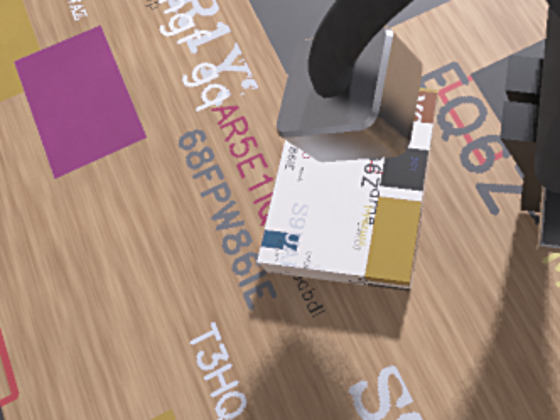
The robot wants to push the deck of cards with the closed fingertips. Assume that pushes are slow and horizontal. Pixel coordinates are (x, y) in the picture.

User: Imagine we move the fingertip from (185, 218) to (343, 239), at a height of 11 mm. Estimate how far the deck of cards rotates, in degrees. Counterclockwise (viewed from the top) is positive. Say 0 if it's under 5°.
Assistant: 33
